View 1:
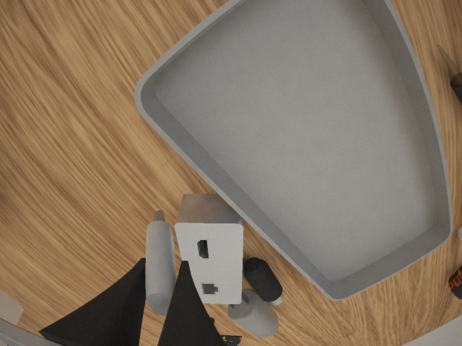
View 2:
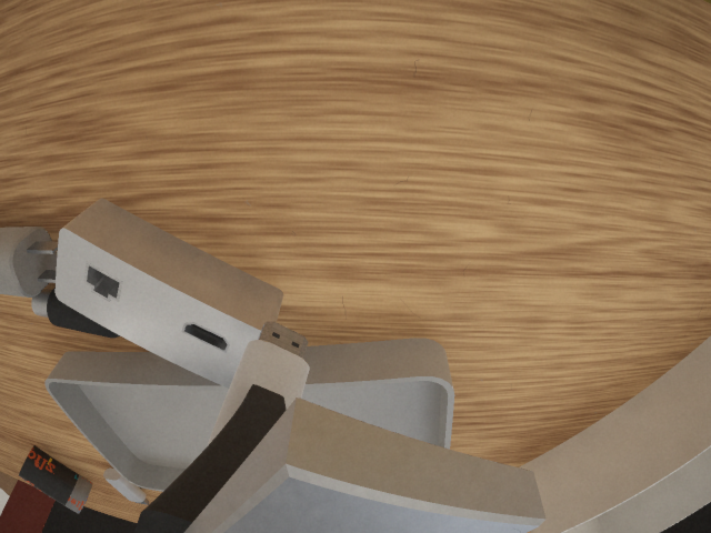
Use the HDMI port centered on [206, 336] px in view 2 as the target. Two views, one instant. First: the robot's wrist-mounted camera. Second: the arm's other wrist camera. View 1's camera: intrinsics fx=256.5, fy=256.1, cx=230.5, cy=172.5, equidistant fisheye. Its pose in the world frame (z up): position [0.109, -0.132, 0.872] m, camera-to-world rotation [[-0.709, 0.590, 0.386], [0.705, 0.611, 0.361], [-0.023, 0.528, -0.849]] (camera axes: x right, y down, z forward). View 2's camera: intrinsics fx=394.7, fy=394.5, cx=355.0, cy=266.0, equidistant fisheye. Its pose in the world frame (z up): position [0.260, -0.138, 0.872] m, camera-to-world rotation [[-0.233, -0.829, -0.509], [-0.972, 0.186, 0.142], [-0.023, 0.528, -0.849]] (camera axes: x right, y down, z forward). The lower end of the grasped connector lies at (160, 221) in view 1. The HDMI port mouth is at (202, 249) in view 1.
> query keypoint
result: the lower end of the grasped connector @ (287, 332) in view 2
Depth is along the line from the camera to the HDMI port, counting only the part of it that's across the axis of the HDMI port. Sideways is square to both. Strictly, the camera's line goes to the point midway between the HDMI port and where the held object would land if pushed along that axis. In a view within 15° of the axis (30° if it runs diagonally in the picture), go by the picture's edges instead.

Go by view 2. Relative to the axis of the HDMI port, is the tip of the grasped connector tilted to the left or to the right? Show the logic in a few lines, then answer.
Tip at (287, 332)
10 mm back along its center line: (277, 359)
If it were straight, that would be at (281, 355)
The difference has a component of 2.0 px to the left
At about 3.59 px/mm, that's 2.0 / 3.59 = 0.6 mm
Its back end leans asin(0.6 / 10) = 3° that way, so its tip points to the right
=> Right

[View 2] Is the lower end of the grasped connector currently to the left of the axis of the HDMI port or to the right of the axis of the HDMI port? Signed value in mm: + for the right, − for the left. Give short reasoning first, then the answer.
Tip at (287, 332), HDMI port at (206, 336)
Gap along the axis ≈ 1.8 mm
Pushed straight in, it lands at (288, 328)
Its miss has a component of 74.4 px to the right
Scale that way ≈ 3.23 px/mm
Offset = 74.4 / 3.23 = 23.0 mm
=> +23.0

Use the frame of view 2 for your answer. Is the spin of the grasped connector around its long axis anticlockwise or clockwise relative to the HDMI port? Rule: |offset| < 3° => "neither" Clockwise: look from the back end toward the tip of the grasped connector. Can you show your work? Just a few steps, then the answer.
Across its tip, its midline runs from (265, 321) to (308, 342)
Matched to the HDMI port, that would run from (265, 321) to (308, 342)
So it's rolled about 0°
=> neither

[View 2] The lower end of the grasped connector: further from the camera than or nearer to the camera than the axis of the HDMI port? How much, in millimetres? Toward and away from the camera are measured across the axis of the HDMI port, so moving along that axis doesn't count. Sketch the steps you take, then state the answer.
View 2: tip at (287, 332), HDMI port at (206, 336)
View 1: tip at (160, 221), HDMI port at (202, 249)
Let g be the gap along the axis, d the offset away from view 2's camera, and s the offset to the right in view 2
s ≈ 23.0 mm
In view 2 it looks -11.2 mm out along the axis: 0.74 g + 0.67 d - 0.08 s = -11.2
In view 1 it looks -21.7 mm across the axis (right is positive): 0.96 d - 0.28 s = -21.7
Solving: g = 1.7 mm, d = -15.9 mm
=> 15.9 mm nearer

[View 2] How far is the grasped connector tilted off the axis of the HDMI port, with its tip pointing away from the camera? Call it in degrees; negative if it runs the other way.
-13
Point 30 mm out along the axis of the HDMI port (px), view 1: (196, 299)
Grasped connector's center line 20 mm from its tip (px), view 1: (161, 253)
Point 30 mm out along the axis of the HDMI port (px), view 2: (174, 409)
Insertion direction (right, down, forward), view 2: [0.02, -0.53, 0.85]
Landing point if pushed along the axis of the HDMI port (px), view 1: (161, 218)

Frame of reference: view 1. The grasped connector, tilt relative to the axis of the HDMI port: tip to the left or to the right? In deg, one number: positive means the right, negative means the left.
-13

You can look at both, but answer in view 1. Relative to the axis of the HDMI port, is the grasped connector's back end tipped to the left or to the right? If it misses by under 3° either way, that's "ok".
Right
